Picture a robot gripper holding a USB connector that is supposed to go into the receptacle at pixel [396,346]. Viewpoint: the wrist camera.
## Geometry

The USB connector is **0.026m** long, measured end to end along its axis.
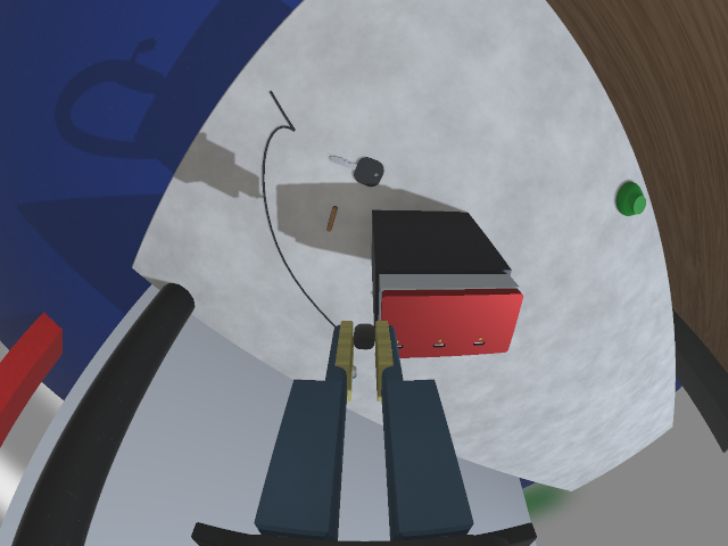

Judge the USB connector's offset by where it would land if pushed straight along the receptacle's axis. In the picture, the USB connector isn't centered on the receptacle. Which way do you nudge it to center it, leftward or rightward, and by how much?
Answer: Rightward, 19 mm
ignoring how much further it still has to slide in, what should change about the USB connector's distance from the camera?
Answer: make it farther
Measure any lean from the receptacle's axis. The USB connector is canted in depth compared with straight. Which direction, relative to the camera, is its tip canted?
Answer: Away from the camera
